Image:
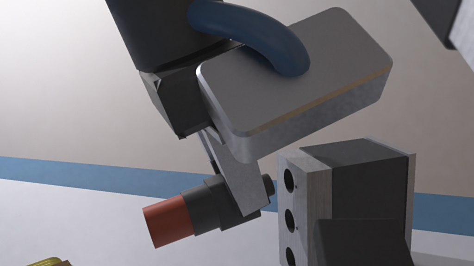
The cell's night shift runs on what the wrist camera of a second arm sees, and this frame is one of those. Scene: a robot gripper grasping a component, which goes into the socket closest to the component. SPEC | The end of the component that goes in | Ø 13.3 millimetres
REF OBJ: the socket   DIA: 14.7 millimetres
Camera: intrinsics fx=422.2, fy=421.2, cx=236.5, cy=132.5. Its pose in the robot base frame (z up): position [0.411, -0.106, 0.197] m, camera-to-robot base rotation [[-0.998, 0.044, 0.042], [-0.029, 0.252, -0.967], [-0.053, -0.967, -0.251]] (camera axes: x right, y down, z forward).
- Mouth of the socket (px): (288, 180)
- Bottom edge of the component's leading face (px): (274, 194)
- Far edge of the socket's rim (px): (284, 181)
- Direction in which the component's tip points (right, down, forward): [0.93, -0.31, 0.22]
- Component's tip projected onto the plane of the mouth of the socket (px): (289, 180)

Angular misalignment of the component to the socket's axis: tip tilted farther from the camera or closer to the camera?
Closer

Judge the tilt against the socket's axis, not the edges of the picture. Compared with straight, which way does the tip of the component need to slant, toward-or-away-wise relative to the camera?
Away from the camera

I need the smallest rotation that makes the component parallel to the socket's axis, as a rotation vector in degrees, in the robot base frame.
[4, -10, 0]

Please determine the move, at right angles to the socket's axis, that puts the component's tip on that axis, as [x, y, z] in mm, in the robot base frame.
[0.1, -0.3, -0.2]

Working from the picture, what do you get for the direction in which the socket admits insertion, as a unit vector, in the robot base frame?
[-0.94, -0.33, 0.00]

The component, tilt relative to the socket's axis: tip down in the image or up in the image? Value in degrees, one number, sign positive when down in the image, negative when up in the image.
-10

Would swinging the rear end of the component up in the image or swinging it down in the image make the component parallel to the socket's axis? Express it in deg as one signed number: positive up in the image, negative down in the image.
10
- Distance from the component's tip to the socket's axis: 0 mm
